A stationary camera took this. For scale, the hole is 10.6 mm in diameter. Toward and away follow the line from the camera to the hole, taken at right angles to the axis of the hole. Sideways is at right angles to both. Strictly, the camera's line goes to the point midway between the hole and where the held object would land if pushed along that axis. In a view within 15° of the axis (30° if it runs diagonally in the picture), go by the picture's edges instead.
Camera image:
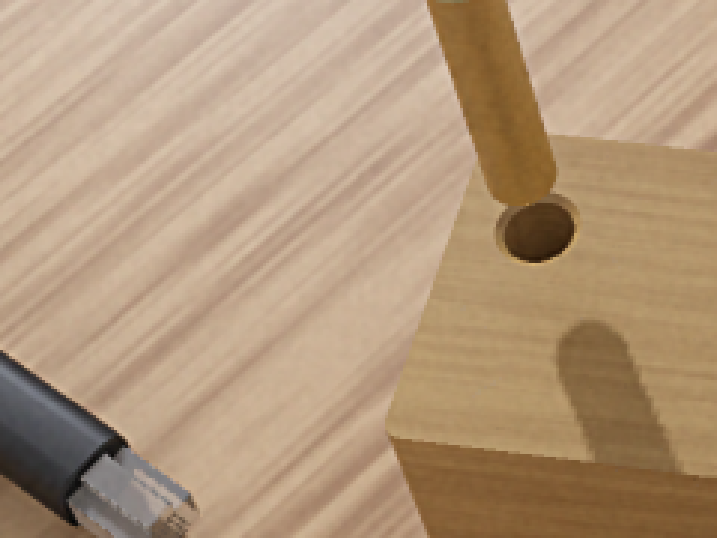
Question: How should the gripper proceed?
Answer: It's lined up and straight, so push it straight in.
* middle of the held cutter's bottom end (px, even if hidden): x=523, y=180
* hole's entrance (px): x=537, y=228
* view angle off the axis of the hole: 35°
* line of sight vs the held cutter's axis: 36°
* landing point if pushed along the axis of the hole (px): x=537, y=227
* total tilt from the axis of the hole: 0°
